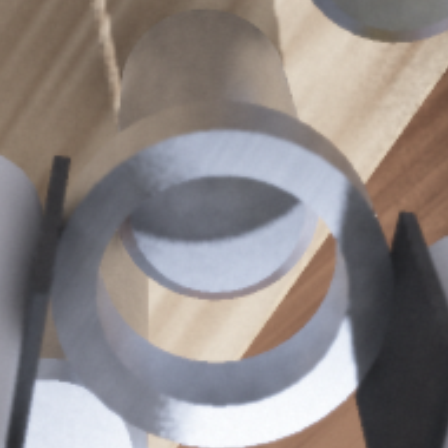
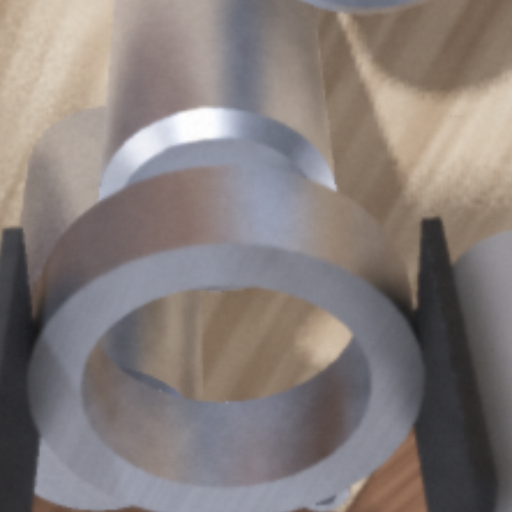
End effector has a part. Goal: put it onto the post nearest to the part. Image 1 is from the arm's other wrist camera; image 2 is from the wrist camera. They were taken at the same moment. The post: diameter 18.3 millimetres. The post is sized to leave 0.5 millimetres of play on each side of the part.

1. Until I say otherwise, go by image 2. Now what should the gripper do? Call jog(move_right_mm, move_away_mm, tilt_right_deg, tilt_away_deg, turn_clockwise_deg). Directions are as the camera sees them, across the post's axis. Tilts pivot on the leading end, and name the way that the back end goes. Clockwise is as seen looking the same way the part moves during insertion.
jog(-0.3, 0.0, 0, 0, 0)
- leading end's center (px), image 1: (218, 253)
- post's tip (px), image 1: (217, 211)
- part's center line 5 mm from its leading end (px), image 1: (220, 278)
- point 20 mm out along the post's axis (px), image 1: (228, 306)
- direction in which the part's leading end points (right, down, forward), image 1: [-0.01, -0.28, 0.96]
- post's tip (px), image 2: (218, 216)
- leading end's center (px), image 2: (224, 307)
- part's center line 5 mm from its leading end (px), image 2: (225, 359)
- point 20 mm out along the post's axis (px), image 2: (221, 417)
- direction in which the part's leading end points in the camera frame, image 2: [-0.03, -0.58, 0.81]
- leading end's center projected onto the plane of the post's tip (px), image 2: (222, 216)
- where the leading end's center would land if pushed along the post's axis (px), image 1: (213, 210)
